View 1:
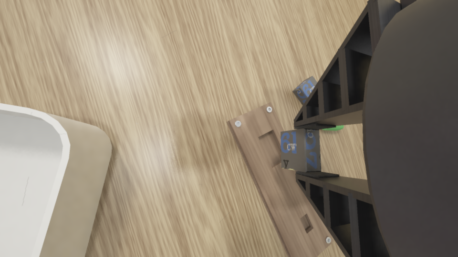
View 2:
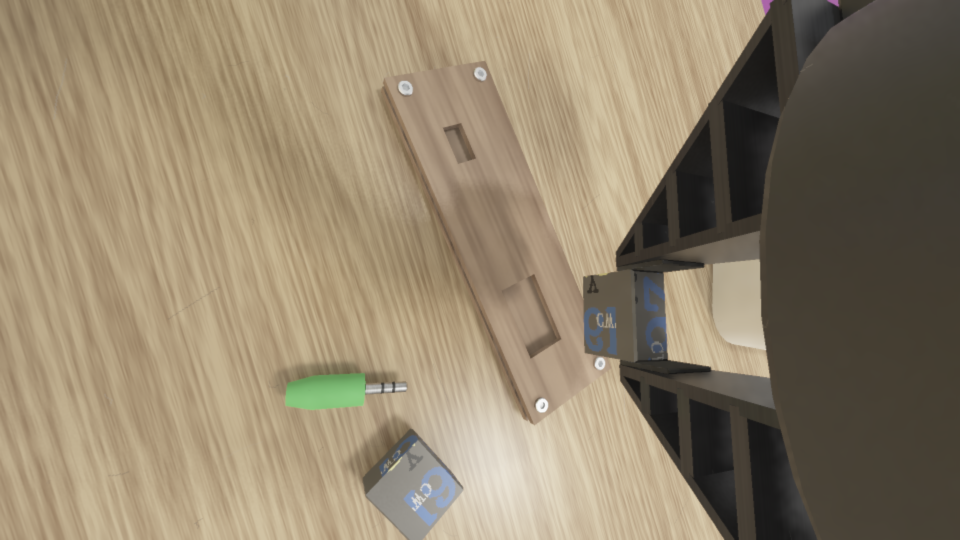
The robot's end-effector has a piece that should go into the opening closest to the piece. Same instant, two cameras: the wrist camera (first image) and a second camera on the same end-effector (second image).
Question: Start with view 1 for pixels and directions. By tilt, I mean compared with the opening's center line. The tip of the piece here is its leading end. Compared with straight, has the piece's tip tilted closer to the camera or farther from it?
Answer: Closer to the camera.
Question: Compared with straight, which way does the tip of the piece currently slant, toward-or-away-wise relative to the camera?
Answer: Toward the camera
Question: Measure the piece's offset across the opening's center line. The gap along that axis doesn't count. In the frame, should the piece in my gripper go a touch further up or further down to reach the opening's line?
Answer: up
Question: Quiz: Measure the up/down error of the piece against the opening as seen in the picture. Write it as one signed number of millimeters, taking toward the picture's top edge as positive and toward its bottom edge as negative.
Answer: -0.9 mm
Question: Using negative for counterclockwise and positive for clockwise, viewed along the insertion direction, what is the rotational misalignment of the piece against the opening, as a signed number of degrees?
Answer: +27°
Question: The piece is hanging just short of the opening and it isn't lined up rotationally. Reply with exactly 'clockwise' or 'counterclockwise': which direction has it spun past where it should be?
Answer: clockwise
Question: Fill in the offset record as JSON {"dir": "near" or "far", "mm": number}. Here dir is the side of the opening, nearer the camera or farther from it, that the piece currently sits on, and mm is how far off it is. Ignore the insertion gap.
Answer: {"dir": "near", "mm": 6.3}
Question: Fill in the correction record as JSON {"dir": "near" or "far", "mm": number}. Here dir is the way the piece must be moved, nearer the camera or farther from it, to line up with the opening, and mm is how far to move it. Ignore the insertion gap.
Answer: {"dir": "far", "mm": 6.3}
